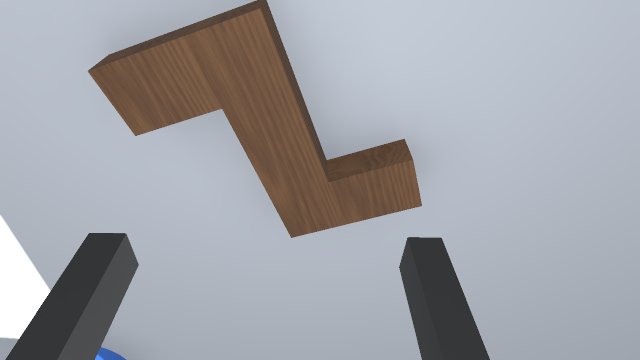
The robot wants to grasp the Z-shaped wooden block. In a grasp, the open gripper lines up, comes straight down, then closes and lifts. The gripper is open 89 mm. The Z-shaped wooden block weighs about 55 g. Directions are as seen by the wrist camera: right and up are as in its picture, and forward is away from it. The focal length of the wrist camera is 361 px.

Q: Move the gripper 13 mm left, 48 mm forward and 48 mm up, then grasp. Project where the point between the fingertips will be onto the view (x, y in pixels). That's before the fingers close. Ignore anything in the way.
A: (257, 125)

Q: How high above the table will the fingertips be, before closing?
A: -4 mm

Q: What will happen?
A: A finger hits the Z-shaped wooden block on the way in.

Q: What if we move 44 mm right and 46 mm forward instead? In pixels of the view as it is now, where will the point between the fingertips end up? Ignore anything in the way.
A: (379, 228)

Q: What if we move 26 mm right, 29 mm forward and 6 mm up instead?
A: (343, 219)

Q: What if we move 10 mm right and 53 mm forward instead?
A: (306, 226)

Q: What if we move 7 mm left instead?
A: (250, 247)

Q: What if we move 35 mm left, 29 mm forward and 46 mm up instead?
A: (195, 122)

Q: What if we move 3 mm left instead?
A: (260, 247)

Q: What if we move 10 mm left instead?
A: (240, 247)

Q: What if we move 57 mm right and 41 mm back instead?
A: (501, 281)
